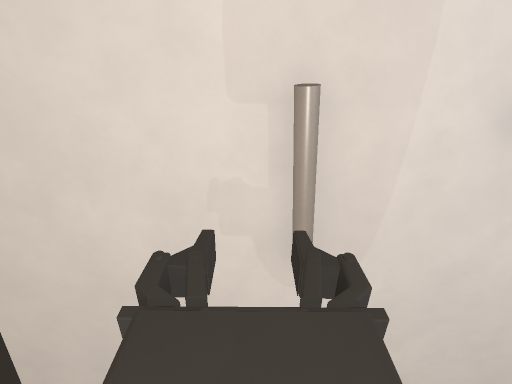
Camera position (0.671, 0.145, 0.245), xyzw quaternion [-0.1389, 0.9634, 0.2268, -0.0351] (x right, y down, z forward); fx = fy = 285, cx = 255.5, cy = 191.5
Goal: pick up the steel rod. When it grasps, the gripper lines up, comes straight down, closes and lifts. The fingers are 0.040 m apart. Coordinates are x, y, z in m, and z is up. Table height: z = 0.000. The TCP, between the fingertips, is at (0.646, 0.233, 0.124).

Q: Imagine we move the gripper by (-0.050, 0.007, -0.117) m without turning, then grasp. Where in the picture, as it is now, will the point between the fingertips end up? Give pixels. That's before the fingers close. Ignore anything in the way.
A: (303, 186)

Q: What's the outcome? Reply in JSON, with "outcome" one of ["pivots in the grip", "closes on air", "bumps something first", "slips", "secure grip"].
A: {"outcome": "secure grip"}

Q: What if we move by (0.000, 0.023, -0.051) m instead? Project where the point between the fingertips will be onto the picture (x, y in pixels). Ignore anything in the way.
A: (244, 226)

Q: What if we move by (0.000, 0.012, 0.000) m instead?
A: (247, 261)

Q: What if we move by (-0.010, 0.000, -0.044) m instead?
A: (268, 208)

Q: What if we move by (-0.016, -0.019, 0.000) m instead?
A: (295, 223)

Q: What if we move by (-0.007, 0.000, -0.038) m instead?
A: (264, 211)

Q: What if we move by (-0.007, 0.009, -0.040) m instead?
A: (259, 221)

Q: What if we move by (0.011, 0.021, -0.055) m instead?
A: (230, 217)
